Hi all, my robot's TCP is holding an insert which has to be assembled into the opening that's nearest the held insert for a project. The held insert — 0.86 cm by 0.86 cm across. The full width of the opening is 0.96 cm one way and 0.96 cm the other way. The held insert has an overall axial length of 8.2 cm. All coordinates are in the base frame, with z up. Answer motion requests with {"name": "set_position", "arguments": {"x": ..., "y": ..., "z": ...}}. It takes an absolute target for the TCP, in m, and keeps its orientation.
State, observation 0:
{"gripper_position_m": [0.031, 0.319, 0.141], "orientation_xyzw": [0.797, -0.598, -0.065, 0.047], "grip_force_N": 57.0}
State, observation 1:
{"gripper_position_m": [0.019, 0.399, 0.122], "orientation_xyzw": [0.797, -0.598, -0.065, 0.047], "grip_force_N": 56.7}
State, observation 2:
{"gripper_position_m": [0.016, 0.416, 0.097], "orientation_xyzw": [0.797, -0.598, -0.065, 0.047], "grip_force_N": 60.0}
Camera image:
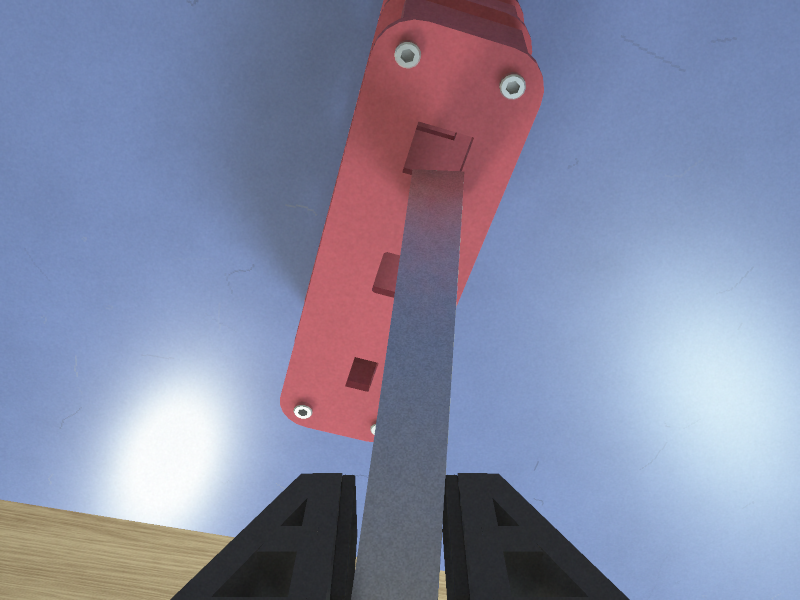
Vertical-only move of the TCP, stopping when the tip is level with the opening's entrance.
{"name": "set_position", "arguments": {"x": 0.016, "y": 0.416, "z": 0.095}}

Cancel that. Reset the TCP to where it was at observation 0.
{"name": "set_position", "arguments": {"x": 0.031, "y": 0.319, "z": 0.141}}

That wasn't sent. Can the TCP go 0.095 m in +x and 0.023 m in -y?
{"name": "set_position", "arguments": {"x": 0.111, "y": 0.393, "z": 0.097}}
